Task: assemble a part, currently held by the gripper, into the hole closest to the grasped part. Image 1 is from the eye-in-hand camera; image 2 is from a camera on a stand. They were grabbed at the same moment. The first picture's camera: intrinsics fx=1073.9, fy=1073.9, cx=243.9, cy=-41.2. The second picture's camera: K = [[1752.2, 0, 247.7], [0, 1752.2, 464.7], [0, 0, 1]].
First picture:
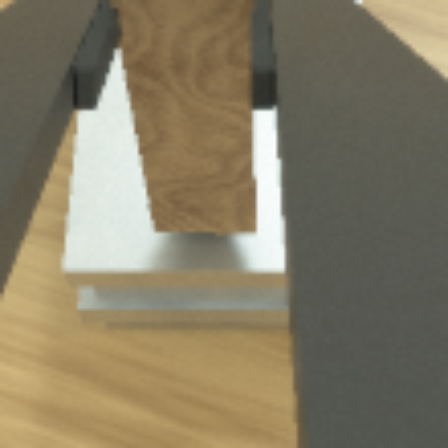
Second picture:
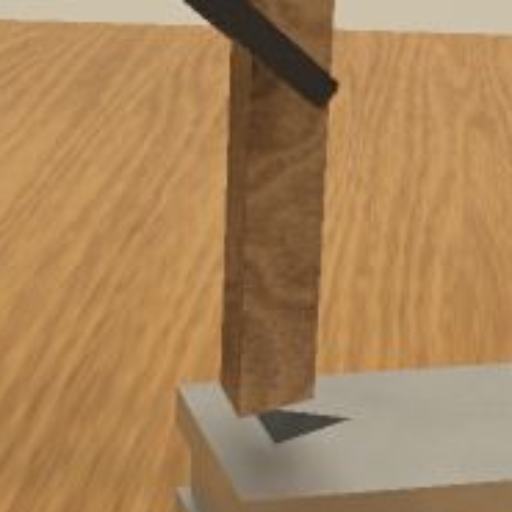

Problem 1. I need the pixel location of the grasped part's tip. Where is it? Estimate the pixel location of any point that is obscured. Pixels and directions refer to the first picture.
[206, 205]
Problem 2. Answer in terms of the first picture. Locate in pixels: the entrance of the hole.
[198, 182]
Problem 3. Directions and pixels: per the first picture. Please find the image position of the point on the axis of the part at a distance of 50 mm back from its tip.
[192, 47]
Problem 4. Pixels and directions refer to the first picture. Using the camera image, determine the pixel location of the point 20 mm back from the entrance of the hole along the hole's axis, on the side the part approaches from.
[194, 130]
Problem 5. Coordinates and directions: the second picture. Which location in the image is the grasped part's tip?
[257, 400]
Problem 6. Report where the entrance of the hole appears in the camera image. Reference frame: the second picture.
[292, 422]
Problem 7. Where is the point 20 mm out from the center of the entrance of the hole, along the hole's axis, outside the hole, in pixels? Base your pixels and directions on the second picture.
[295, 313]
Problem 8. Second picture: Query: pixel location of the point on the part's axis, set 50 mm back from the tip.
[269, 109]
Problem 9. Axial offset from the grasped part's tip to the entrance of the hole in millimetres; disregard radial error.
5 mm
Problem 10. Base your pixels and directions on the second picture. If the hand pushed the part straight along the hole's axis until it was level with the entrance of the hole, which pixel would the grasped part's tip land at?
[257, 429]
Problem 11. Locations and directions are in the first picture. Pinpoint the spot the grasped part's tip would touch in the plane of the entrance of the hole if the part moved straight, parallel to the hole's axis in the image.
[207, 217]
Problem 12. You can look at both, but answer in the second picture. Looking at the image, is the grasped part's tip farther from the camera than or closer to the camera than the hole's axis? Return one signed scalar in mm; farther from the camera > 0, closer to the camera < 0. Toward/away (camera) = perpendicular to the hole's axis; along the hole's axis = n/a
-3
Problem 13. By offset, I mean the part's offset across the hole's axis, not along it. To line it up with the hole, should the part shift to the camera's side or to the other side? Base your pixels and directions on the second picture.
the other side
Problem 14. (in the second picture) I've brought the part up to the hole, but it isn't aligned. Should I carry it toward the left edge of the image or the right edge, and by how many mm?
The right edge, 6 mm
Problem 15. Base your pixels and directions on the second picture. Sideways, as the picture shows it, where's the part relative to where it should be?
Too far left
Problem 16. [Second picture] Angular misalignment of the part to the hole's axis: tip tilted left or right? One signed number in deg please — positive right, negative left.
-1.1
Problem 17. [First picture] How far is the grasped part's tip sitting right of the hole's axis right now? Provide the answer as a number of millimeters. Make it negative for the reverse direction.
+1
